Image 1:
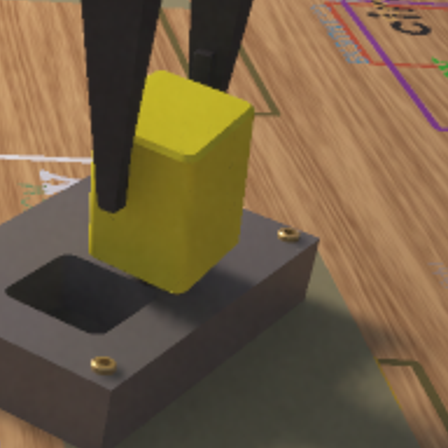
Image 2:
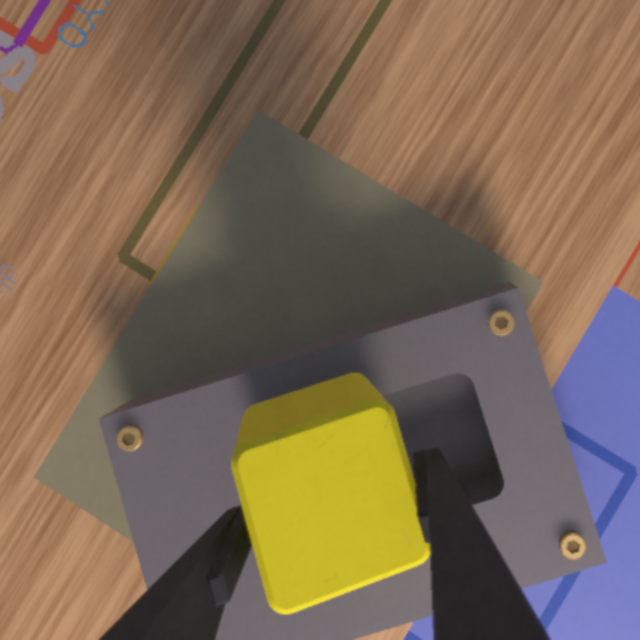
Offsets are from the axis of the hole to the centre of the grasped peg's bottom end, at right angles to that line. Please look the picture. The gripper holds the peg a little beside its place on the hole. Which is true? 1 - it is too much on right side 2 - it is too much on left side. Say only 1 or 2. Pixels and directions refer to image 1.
1
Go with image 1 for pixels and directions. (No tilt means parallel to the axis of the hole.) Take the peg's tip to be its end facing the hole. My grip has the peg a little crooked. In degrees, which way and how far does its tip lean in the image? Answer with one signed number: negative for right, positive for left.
-5°
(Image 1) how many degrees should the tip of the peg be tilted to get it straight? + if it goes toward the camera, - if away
+11°
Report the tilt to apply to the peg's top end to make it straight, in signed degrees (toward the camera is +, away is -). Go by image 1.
-11°
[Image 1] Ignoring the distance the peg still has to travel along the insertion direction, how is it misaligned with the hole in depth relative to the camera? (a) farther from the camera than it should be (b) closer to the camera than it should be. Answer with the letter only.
a
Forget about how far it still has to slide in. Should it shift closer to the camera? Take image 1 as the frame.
Yes
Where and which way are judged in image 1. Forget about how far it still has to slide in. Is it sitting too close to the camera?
No
